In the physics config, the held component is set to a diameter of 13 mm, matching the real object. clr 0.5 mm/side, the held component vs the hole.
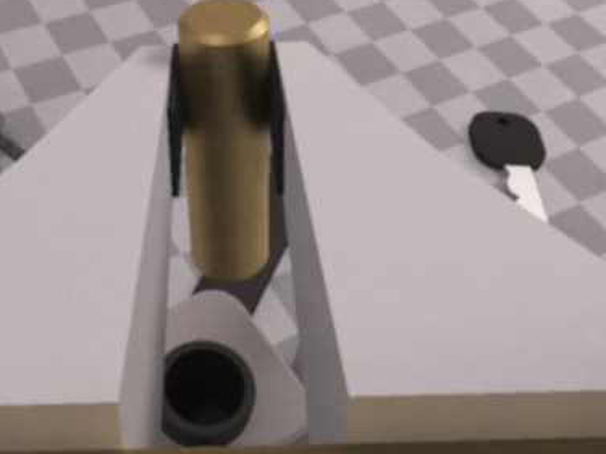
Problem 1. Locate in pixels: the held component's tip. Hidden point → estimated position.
(229, 256)

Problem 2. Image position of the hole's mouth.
(204, 386)

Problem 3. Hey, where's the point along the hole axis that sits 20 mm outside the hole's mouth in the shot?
(217, 325)

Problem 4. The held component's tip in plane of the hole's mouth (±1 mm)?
no

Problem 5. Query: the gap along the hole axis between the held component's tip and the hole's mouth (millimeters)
18.0 mm

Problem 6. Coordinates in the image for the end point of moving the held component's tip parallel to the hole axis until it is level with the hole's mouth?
(217, 313)

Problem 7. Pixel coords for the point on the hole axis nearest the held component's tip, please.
(216, 331)

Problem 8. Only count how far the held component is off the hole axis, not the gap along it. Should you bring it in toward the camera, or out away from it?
In toward the camera

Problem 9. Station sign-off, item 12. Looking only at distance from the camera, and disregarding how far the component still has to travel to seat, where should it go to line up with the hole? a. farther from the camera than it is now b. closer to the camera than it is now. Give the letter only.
b

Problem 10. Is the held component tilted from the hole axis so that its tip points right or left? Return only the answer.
right

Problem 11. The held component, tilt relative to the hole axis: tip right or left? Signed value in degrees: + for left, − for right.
-10

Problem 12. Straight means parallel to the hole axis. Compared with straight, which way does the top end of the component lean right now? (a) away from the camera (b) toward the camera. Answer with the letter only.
a
